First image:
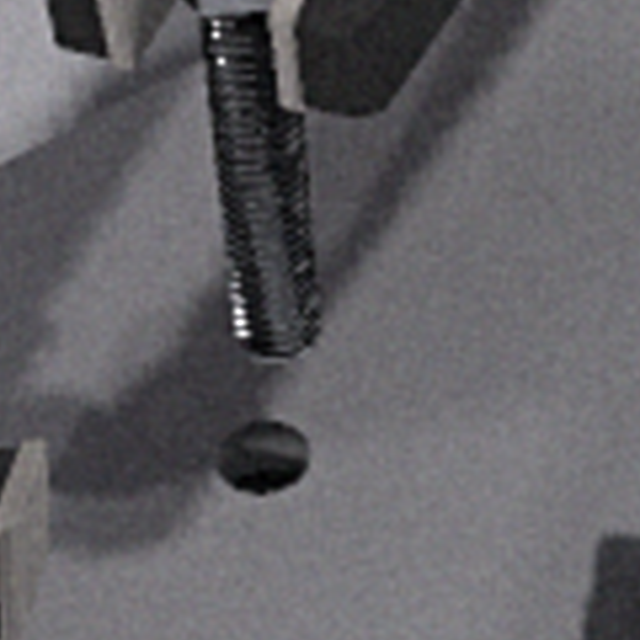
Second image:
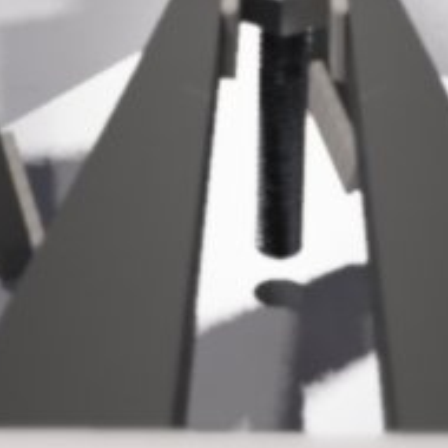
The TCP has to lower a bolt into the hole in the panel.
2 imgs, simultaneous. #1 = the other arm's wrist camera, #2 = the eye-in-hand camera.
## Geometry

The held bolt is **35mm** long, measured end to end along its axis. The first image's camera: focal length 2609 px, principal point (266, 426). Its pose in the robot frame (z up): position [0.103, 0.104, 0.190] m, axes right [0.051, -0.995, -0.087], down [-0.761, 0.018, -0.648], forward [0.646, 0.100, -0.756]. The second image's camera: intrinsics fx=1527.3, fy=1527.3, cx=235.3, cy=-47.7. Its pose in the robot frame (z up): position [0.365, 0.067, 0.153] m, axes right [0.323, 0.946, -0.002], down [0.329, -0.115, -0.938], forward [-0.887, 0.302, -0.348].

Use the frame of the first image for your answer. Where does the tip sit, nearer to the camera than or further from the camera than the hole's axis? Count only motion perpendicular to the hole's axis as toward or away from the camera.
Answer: Further
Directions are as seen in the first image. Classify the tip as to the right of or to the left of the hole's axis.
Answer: Right
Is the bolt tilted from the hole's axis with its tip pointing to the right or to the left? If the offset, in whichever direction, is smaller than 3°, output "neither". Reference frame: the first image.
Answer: neither
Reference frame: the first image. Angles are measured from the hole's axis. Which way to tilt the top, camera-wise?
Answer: Toward the camera.
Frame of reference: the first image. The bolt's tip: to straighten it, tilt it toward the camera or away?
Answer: Away, by 4°.
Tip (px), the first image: (277, 335)
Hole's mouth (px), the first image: (263, 457)
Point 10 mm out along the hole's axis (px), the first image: (250, 360)
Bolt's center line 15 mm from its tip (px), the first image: (261, 163)
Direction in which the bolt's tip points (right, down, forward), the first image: [0.07, 0.70, 0.71]
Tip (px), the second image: (279, 247)
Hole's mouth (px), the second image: (279, 291)
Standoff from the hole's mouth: 8.5 mm
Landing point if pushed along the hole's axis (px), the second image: (278, 310)
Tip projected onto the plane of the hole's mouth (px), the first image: (287, 417)
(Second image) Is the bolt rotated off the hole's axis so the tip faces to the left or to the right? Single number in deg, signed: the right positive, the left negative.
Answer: -1
